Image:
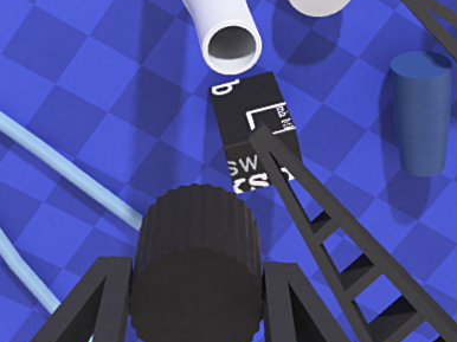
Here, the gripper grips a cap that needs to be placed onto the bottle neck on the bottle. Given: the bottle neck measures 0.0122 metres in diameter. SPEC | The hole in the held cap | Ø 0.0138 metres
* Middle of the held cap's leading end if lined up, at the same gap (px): (281, 196)
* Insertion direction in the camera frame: [-0.14, -0.36, 0.92]
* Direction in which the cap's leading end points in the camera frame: [-0.01, -0.26, 0.97]
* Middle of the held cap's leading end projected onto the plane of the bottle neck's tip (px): (170, 79)
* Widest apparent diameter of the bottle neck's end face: 60 px
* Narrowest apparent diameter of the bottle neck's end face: 54 px
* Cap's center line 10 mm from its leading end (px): (197, 274)
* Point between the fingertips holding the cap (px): (197, 275)

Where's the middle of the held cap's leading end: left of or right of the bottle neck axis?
Left

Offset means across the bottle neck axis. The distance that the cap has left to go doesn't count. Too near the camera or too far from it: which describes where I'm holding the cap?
Too far from it.

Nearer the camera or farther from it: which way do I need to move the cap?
Nearer the camera.
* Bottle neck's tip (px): (232, 48)

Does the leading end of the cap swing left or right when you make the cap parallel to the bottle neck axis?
Left

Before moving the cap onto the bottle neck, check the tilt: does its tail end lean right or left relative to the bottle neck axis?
Left
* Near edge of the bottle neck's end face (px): (225, 21)
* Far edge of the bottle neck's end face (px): (238, 74)
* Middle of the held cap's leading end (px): (199, 237)
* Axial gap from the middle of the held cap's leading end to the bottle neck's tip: 52.7 mm

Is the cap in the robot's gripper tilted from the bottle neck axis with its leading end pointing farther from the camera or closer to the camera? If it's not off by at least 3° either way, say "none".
Farther
